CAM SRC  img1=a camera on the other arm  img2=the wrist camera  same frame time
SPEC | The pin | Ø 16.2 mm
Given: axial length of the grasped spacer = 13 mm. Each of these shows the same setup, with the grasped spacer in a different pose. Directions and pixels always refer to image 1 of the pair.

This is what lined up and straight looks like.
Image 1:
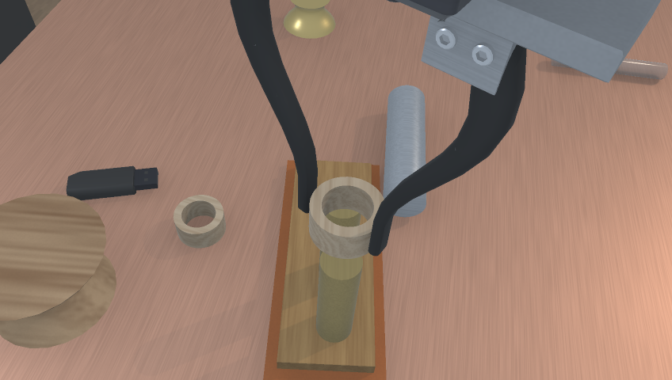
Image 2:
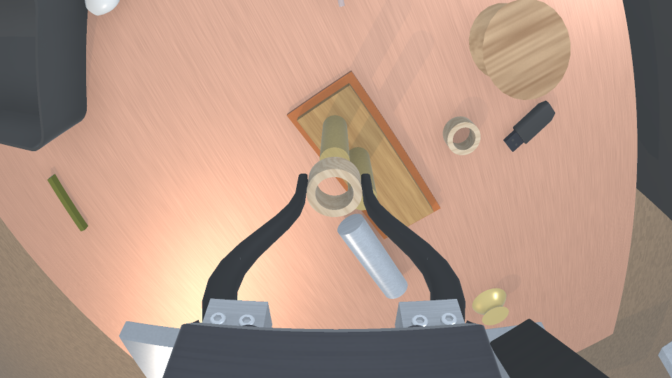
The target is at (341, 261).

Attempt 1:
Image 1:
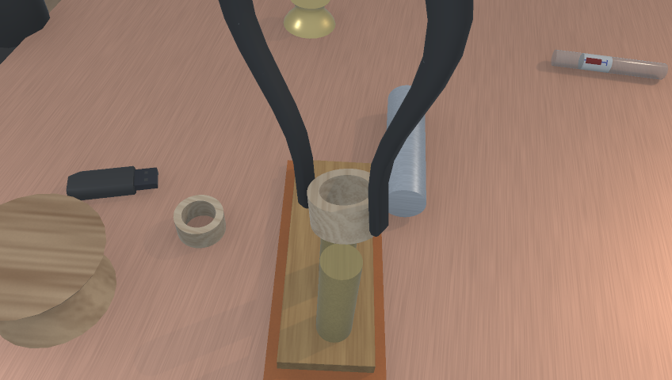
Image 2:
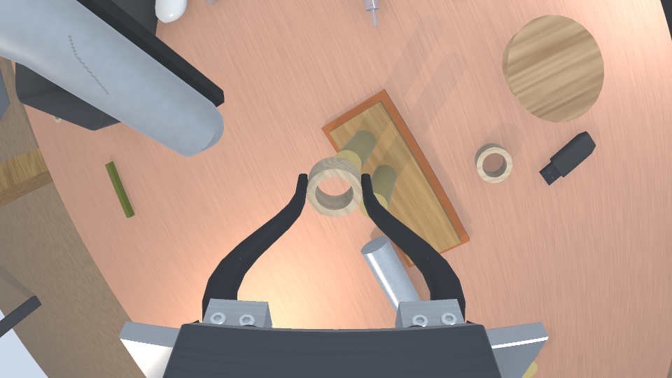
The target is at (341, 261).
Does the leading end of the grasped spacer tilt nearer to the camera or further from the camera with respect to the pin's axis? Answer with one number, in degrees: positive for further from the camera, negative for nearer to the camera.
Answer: -15
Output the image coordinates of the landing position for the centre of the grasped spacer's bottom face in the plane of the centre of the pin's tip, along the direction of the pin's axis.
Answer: (342, 261)
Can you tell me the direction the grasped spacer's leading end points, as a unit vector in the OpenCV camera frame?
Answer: [0.06, 0.82, 0.57]

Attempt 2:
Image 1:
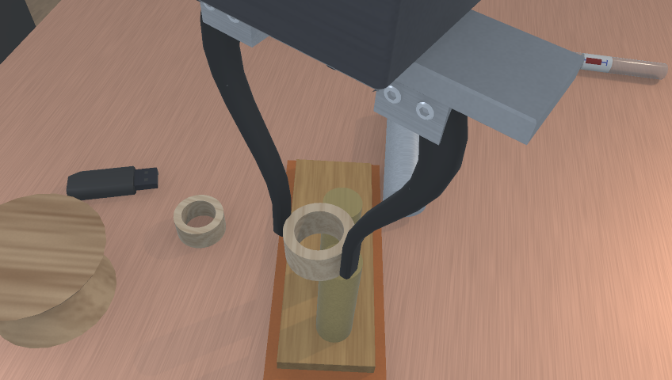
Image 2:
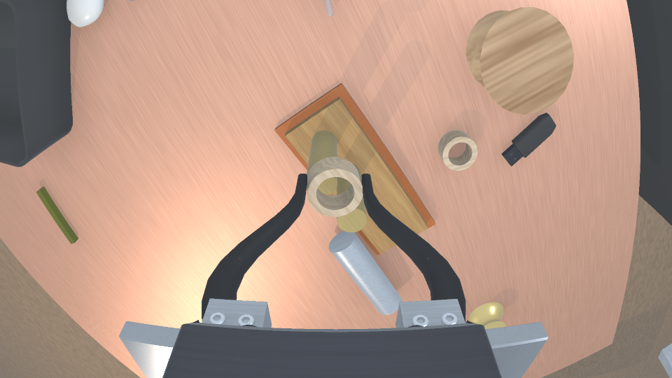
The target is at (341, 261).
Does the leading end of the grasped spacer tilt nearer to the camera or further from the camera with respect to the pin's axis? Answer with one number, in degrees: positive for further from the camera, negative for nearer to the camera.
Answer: -2
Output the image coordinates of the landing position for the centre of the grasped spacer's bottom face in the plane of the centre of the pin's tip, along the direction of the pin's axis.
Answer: (319, 262)
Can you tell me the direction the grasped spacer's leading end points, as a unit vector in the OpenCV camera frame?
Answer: [0.01, 0.67, 0.74]

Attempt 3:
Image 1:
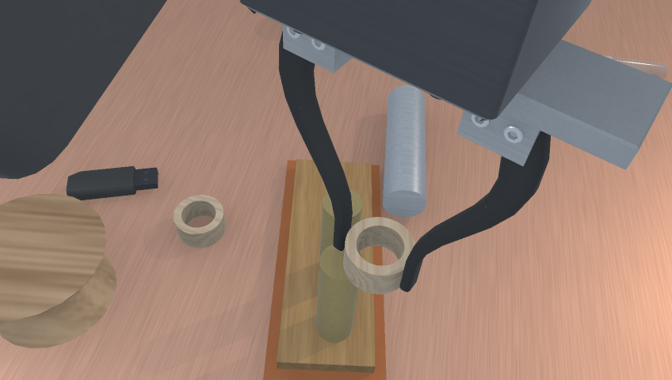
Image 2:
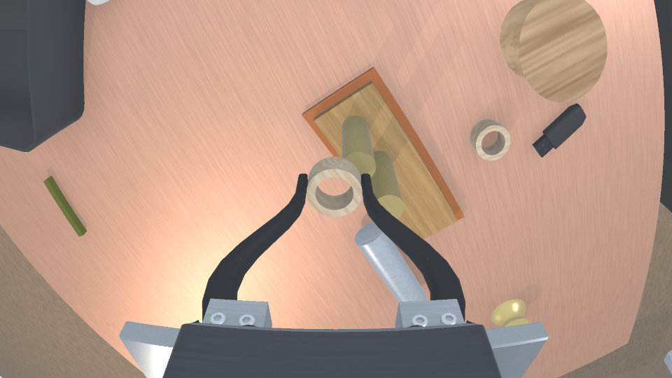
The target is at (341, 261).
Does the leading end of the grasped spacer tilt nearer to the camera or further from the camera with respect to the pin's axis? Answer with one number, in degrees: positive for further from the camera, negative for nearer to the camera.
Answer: 0
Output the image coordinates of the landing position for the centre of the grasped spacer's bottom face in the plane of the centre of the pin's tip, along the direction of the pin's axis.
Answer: (376, 265)
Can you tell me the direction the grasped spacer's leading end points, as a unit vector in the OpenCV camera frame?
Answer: [-0.04, 0.64, 0.76]

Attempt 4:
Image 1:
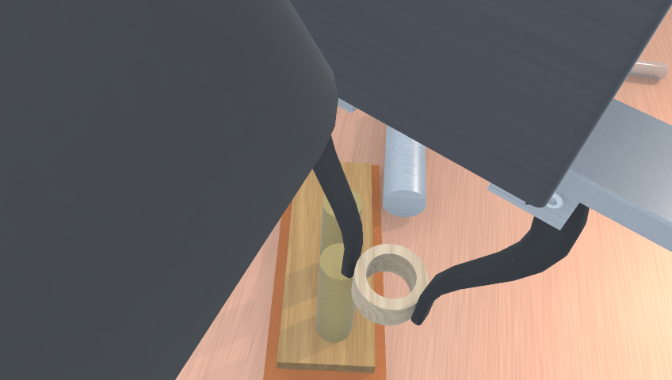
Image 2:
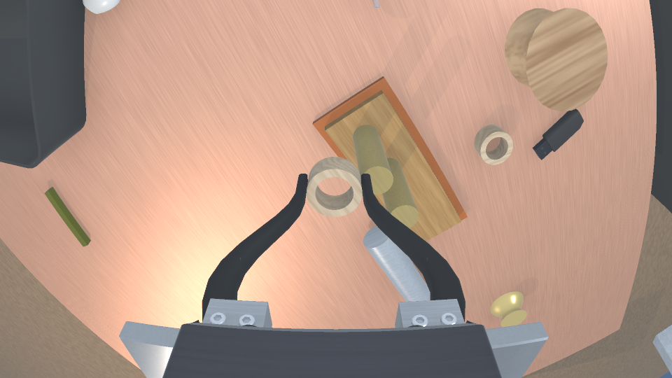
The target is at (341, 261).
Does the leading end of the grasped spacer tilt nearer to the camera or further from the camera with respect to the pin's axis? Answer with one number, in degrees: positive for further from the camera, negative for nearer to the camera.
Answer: 2
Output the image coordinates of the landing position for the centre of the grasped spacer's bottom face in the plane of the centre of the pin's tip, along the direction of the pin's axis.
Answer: (385, 295)
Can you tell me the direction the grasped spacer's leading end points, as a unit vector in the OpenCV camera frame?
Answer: [-0.06, 0.60, 0.80]

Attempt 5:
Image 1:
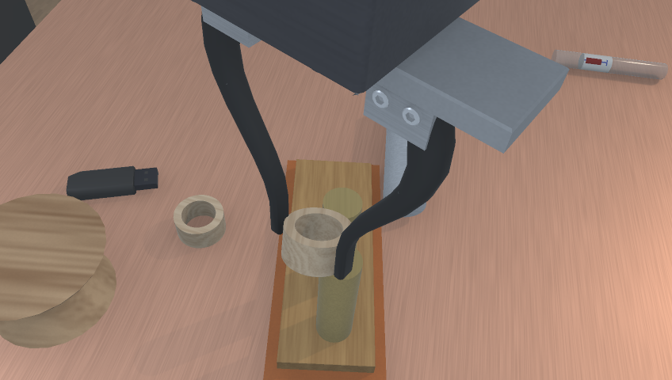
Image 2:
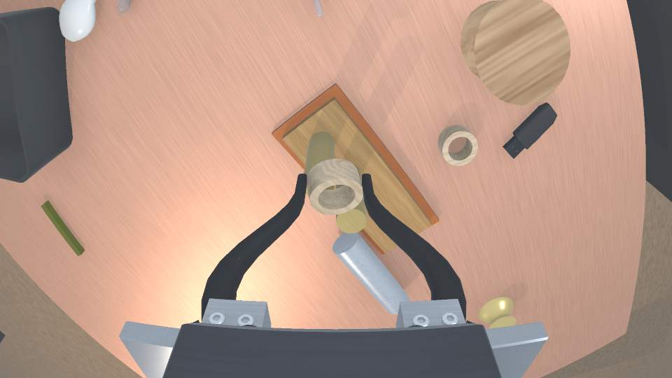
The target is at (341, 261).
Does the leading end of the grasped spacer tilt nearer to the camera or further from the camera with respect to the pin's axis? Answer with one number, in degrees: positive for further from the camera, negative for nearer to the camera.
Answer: -20
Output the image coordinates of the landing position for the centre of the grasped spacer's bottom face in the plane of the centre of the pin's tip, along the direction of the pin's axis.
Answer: (315, 261)
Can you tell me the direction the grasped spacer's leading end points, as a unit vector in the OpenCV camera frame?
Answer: [-0.11, 0.86, 0.50]
